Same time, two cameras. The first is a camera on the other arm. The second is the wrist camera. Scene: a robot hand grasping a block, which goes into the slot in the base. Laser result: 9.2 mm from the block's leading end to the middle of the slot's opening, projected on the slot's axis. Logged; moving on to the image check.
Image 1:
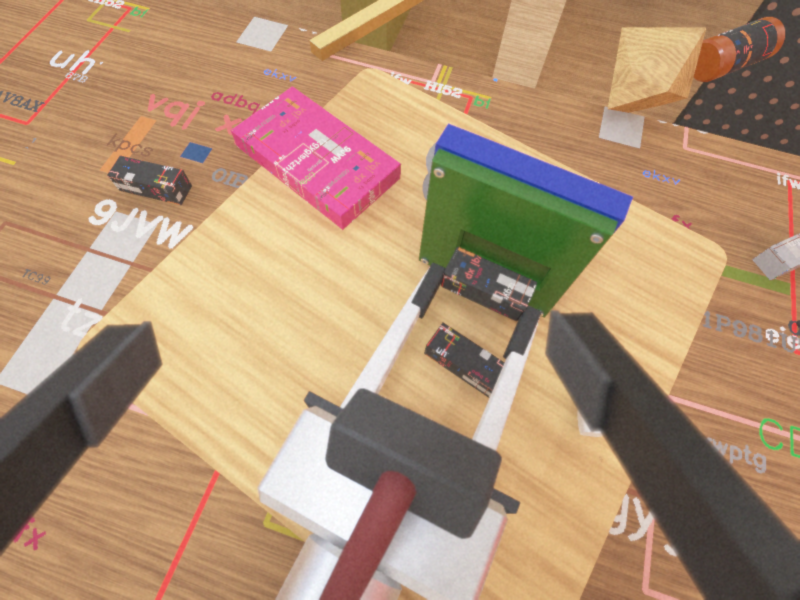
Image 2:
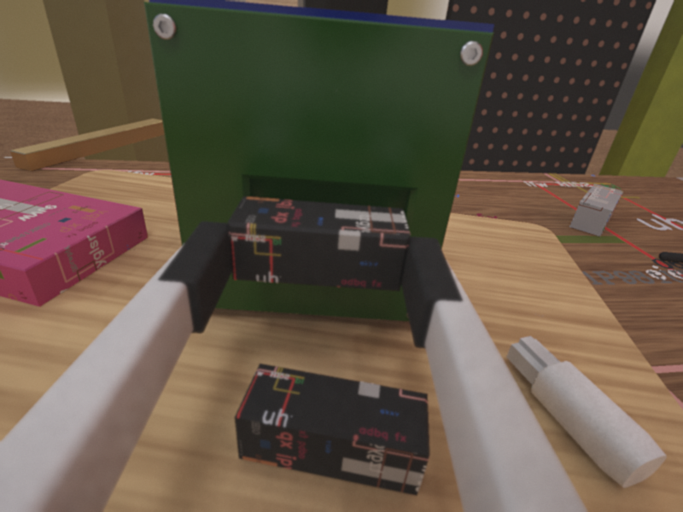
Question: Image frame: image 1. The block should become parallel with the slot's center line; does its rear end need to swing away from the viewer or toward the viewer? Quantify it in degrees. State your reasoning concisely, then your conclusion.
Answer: Leading end at [493, 271]
20 mm back along its center line: [480, 297]
If it were straight, that would be at [480, 297]
The difference has a component of 0.0 px away from the viewer
At about 0.79 px/mm, that's 0.0 / 0.79 = 0.0 mm
Its rear end leans asin(0.0 / 20) = 0° that way
Final answer: 0°
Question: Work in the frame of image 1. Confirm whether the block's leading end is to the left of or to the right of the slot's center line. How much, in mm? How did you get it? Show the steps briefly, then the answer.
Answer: Leading end at [493, 271], slot at [501, 260]
Gap along the axis ≈ 9.2 mm
Pushed straight in, it lands at [499, 259]
Its miss has a component of 2.9 px to the left
Scale that way ≈ 1.66 px/mm
Offset = 2.9 / 1.66 = 1.7 mm
Final answer: 1.7 mm left
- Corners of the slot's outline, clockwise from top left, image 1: [463, 232], [550, 270], [538, 288], [457, 252]
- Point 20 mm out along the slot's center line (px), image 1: [489, 287]
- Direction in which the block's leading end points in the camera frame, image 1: [0.45, -0.81, 0.38]
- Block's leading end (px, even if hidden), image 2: [322, 228]
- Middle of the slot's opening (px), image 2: [328, 219]
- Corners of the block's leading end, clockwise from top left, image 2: [247, 198], [398, 209], [391, 256], [249, 245]
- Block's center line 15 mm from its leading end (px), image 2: [319, 251]
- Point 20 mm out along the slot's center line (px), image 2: [325, 246]
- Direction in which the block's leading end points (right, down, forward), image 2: [0.01, -0.51, 0.86]
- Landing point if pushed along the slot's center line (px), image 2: [323, 216]
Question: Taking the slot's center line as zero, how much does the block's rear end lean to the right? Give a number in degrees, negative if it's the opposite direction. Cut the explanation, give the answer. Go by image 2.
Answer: 0
